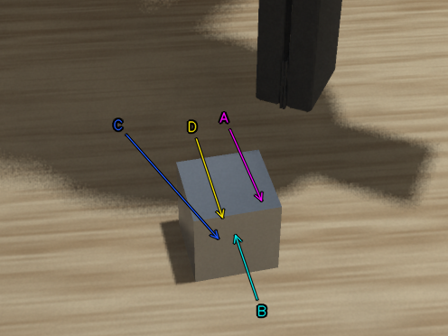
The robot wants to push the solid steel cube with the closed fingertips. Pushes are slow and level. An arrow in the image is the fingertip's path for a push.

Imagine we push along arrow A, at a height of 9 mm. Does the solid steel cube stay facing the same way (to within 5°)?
No.
